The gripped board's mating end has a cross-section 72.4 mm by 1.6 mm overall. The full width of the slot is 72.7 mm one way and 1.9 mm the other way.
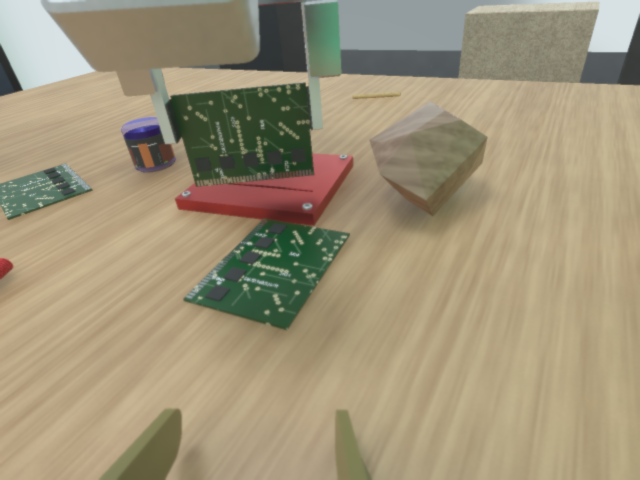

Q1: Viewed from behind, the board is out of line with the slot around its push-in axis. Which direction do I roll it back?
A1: Clockwise
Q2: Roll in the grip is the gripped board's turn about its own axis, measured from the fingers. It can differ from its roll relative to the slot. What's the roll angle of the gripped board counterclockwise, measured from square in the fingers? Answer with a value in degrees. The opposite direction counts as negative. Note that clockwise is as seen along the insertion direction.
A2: 0
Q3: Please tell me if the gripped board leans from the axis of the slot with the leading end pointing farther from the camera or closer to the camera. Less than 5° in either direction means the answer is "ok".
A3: ok
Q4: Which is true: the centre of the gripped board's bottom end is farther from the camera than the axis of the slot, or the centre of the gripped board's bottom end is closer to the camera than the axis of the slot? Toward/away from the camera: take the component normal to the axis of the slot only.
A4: closer
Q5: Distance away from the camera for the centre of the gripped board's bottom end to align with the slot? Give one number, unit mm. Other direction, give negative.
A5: 9.6
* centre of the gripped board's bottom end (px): [255, 180]
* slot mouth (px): [259, 186]
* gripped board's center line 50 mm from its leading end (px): [239, 96]
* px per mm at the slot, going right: 1.6
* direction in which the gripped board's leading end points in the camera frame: [0.08, 0.81, 0.58]
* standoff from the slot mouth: 8.6 mm
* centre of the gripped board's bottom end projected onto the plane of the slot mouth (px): [257, 193]
